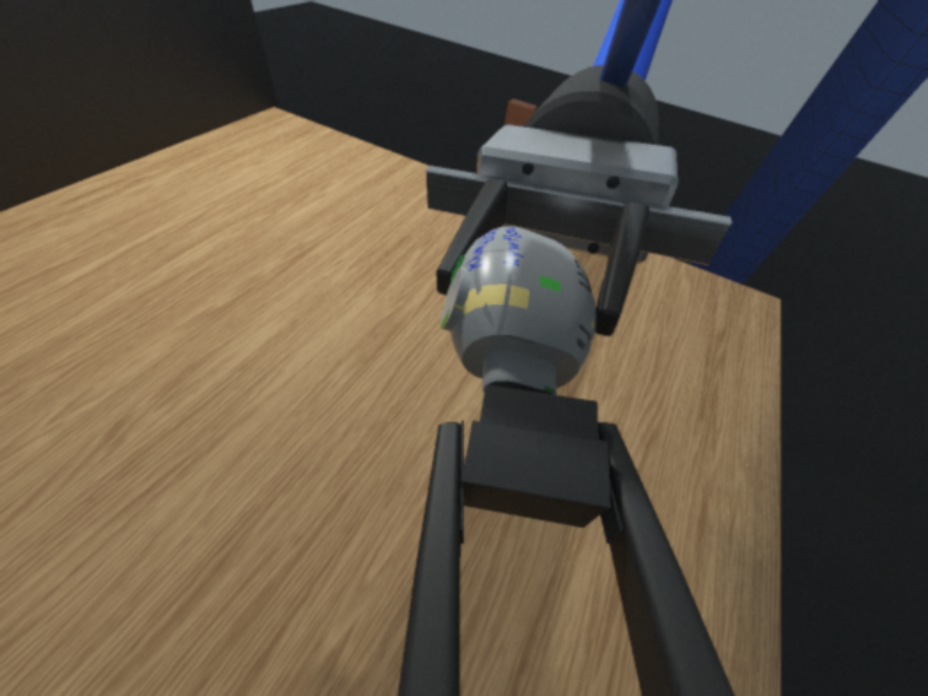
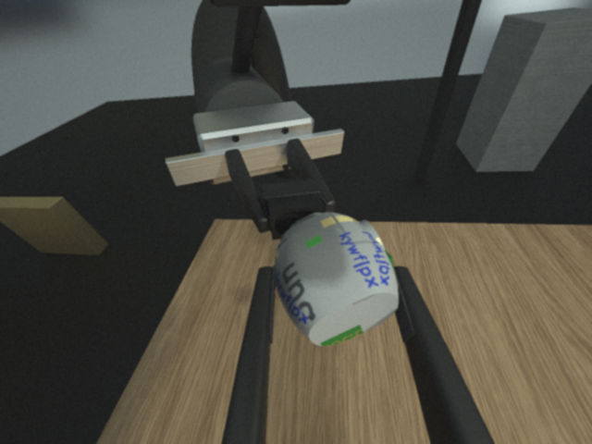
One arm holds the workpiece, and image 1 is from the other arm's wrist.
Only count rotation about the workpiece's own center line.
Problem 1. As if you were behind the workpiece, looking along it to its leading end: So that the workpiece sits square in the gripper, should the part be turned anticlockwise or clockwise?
Clockwise
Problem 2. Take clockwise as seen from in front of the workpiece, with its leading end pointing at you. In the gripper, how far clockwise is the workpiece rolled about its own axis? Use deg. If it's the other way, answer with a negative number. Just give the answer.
21.8
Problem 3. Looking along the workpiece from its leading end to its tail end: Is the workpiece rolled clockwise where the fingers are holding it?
Yes
